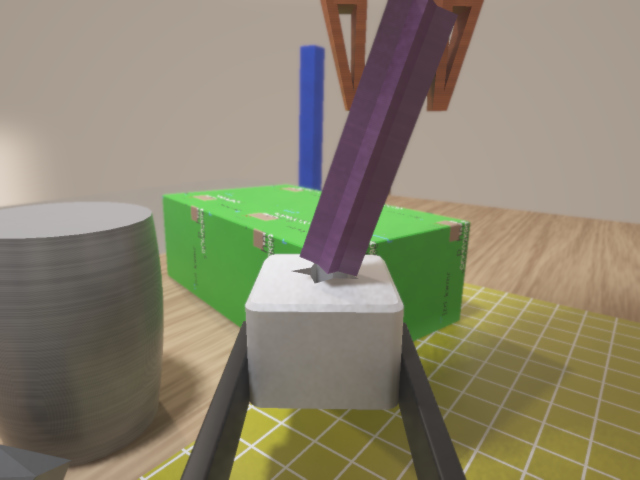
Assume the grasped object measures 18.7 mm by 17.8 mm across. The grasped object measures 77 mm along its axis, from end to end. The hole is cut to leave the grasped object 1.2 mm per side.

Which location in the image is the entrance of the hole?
[327, 271]

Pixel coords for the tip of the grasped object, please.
[328, 263]

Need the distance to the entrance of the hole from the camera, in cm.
14.4 cm

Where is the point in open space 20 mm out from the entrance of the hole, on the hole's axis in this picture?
[327, 211]

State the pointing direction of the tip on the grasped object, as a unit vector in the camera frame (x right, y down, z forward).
[-0.32, 0.91, 0.25]

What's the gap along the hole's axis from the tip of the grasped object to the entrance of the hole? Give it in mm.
4 mm

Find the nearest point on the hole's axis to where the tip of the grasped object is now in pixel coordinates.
[327, 258]

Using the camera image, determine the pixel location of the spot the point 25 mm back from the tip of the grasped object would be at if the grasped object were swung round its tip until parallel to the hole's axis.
[328, 183]

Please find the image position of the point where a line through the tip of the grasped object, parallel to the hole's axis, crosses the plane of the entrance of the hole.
[328, 276]

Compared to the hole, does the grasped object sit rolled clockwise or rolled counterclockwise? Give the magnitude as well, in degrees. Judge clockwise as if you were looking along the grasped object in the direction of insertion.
16° counterclockwise

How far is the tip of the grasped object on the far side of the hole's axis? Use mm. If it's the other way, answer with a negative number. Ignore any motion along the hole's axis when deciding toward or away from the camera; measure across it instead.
-5

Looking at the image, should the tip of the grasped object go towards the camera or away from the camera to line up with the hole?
Away

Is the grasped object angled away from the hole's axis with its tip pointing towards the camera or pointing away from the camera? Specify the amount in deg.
0°
